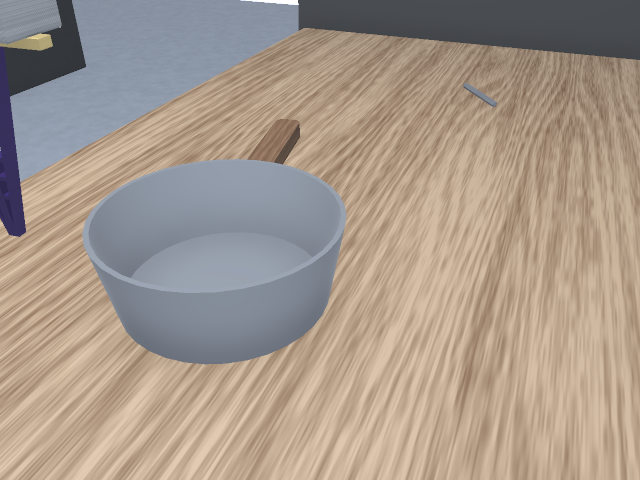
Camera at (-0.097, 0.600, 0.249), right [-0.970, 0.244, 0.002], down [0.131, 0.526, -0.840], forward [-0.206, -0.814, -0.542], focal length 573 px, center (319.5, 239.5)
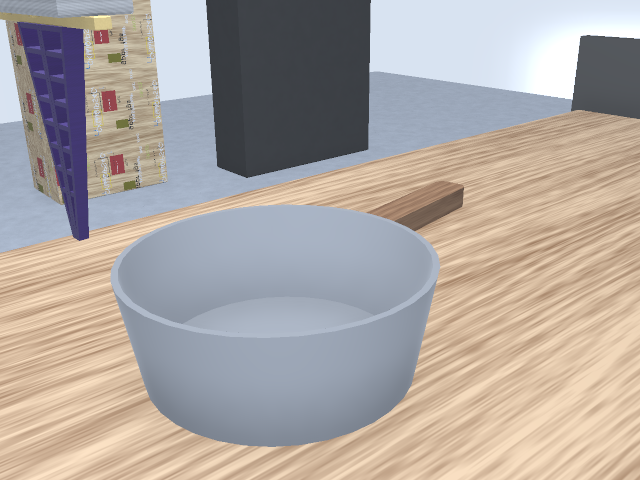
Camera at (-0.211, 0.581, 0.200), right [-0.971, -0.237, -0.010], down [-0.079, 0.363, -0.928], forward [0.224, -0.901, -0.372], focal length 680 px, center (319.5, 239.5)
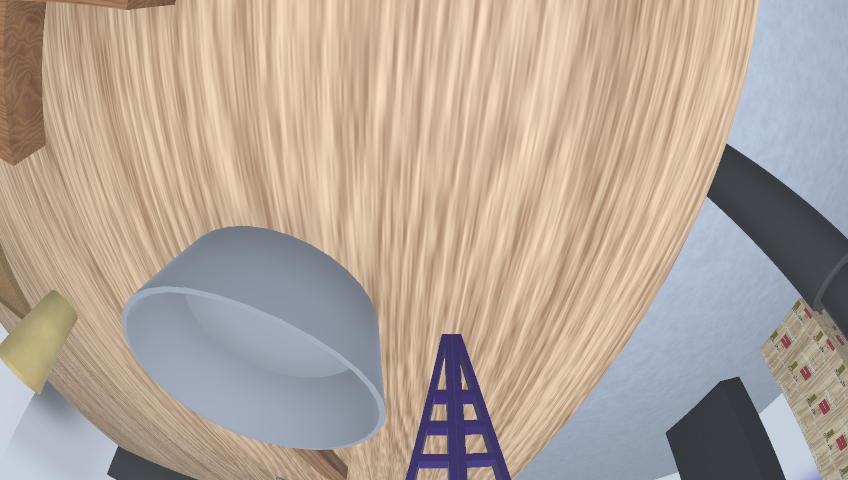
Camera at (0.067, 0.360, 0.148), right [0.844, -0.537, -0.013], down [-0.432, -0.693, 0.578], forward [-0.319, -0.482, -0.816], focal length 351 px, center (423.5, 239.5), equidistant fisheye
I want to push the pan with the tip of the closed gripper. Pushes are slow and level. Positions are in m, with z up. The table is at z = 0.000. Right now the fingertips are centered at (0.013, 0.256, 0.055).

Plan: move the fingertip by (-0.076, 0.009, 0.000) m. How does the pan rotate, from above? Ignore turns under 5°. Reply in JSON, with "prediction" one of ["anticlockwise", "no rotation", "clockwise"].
{"prediction": "no rotation"}

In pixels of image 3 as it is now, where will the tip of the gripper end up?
(310, 374)
